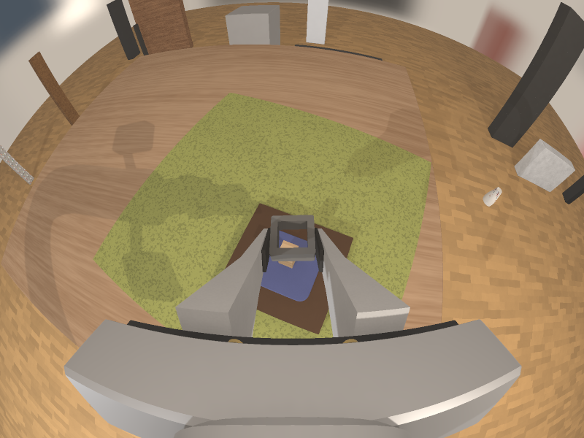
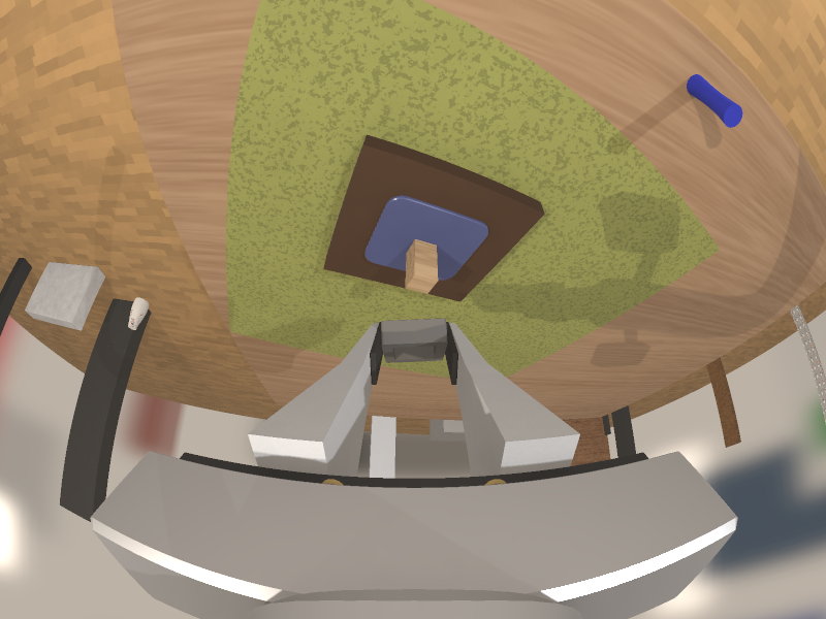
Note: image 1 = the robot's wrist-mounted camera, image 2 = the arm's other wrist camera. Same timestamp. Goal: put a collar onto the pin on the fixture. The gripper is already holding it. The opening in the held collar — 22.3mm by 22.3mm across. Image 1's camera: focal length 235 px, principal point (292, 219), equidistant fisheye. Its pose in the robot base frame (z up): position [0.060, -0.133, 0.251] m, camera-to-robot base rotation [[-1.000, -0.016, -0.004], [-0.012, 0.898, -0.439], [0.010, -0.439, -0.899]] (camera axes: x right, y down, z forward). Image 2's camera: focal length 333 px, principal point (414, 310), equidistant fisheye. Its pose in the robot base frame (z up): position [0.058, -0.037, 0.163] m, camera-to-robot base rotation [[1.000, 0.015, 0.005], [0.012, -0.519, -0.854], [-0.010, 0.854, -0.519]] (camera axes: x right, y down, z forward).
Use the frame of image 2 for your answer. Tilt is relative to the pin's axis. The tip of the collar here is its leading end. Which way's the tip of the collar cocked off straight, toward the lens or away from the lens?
Toward
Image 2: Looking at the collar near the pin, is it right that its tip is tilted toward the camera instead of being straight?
Yes
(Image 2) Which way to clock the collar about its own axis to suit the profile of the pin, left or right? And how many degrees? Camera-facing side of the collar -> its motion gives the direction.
right, 22.4°
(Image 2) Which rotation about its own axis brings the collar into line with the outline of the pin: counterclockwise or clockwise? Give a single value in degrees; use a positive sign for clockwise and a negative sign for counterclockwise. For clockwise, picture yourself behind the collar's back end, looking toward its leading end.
22.4
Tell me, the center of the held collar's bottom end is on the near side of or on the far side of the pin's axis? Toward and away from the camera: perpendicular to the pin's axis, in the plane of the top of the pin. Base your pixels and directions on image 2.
near side
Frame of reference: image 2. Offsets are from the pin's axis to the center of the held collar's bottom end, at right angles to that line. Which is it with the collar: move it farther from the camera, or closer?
Move it farther from the camera, 4.7 mm.
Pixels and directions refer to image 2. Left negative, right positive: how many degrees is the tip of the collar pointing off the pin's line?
-3.2°
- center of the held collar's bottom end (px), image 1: (293, 241)
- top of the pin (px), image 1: (287, 250)
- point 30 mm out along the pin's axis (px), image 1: (287, 238)
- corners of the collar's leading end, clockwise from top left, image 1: (273, 224), (313, 223), (315, 260), (271, 261)
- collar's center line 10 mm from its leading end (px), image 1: (292, 235)
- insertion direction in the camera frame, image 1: [-0.01, 0.44, 0.90]
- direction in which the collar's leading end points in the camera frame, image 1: [0.05, 0.54, 0.84]
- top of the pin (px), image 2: (421, 284)
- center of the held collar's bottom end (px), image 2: (413, 331)
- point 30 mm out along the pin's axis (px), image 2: (421, 327)
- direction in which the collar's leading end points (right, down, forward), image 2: [-0.05, -0.91, 0.42]
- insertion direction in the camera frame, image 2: [0.01, -0.85, 0.52]
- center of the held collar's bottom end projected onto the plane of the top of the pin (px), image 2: (414, 280)
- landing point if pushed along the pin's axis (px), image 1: (292, 255)
